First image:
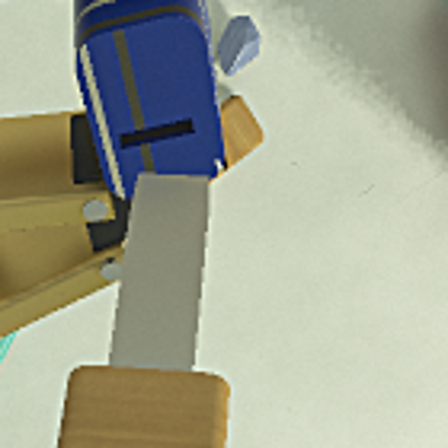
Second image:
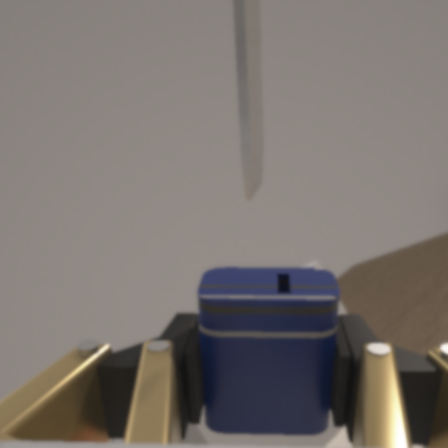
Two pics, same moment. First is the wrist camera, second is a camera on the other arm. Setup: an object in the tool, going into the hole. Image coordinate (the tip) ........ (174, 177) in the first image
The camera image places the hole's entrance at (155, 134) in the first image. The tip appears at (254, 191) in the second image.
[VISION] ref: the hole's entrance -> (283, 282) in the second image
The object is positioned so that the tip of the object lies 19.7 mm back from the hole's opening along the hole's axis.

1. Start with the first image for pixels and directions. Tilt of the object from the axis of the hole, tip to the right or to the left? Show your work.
Tip at (174, 177)
30 mm back along its center line: (156, 323)
If it were straight, that would be at (186, 325)
The difference has a component of 29.6 px to the left
At about 7.47 px/mm, that's 29.6 / 7.47 = 4.0 mm
Its rear end leans asin(4.0 / 30) = 8° that way, so its tip points to the right
So: right

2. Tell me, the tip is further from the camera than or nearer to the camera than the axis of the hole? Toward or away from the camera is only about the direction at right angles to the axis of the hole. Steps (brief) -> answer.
The first image: tip at (174, 177), hole at (155, 134)
The second image: tip at (254, 191), hole at (283, 282)
Let g be the gap along the axis, d the offset away from the first image's camera, and s the offset to the right in the first image
s ≈ 2.3 mm
In the first image it looks 6.3 mm out along the axis: 0.6 g + 0.8 d - 0.01 s = 6.3
In the second image it looks 19.4 mm out along the axis: 0.93 g - 0.03 d + 0.37 s = 19.4
Solving: g = 19.7 mm, d = -6.9 mm
So: nearer

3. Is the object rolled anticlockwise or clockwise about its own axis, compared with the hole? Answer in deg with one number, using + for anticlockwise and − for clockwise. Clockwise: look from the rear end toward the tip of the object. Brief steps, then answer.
Across its tip, its midline runs from (138, 175) to (210, 179)
Matched to the hole, that would run from (139, 182) to (209, 173)
So it's rolled about 12° clockwise
So: -12

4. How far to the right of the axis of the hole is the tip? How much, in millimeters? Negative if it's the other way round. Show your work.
Tip at (174, 177), hole at (155, 134)
Gap along the axis ≈ 19.7 mm
Pushed straight in, it lands at (167, 93)
Its miss has a component of 14.4 px to the right
Scale that way ≈ 6.35 px/mm
Offset = 14.4 / 6.35 = 2.3 mm
So: +2.3

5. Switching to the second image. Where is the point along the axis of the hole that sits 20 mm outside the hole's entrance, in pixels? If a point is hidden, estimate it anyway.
(286, 193)

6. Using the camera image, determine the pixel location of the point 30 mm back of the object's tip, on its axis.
(248, 29)

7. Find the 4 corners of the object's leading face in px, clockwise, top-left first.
(258, 183), (262, 183), (250, 200), (246, 200)

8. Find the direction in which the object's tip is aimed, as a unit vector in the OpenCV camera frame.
[0.05, 0.82, 0.57]

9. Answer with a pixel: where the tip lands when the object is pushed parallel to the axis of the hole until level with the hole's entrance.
(254, 277)

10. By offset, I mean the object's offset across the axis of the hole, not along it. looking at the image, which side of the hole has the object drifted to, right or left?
left
